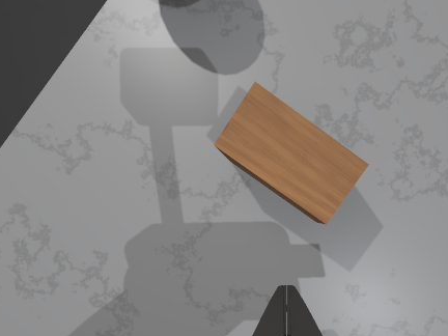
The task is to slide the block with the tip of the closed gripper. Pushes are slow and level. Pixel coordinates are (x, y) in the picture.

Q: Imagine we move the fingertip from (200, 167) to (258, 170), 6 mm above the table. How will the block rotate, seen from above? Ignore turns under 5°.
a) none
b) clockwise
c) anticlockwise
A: b
